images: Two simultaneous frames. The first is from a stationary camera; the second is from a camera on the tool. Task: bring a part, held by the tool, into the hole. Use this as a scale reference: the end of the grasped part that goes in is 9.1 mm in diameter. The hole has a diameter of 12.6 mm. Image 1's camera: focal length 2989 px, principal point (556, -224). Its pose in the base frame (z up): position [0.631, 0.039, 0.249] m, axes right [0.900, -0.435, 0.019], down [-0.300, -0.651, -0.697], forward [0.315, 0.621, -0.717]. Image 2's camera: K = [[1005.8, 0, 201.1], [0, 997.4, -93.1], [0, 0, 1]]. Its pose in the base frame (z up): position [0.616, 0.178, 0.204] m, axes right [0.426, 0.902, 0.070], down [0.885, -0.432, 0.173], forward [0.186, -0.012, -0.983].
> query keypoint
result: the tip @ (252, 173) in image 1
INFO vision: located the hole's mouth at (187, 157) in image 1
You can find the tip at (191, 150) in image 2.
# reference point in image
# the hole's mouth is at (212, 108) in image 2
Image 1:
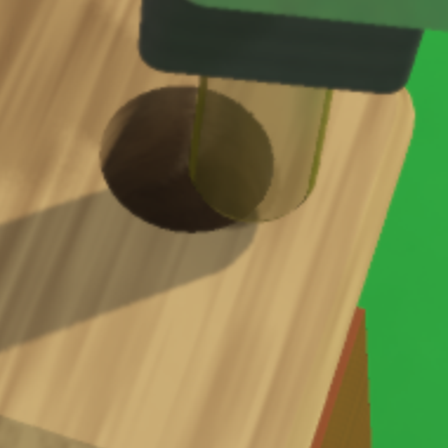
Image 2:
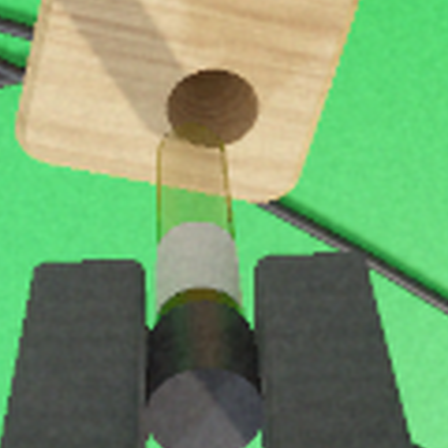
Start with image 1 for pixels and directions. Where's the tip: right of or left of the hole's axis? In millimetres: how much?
right, 4.8 mm
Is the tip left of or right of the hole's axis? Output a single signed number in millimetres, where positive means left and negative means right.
-4.8
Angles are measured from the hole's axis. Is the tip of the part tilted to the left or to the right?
The tip is tilted to the right.
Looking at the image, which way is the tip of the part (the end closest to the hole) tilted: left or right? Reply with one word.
right
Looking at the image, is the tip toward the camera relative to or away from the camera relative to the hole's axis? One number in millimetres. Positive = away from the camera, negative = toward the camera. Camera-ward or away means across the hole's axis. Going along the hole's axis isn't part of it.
-2.3
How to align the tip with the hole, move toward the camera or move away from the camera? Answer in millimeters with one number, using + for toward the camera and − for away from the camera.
-2.3
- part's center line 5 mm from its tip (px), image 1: (259, 132)
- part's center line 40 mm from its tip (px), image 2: (203, 377)
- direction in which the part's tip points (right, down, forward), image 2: [-0.04, -0.32, 0.95]
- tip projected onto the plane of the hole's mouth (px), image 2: (191, 136)
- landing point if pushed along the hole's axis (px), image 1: (245, 199)
